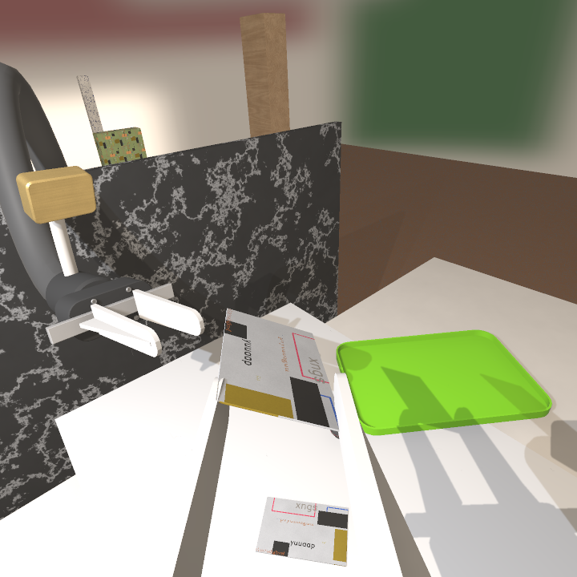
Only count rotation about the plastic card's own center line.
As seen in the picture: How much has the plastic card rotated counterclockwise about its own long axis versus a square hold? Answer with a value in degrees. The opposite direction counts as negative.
-23
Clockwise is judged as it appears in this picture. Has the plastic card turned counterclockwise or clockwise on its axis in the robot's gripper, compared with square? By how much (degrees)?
Clockwise, 23°
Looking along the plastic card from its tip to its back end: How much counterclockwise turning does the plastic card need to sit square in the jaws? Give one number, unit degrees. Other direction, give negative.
-23
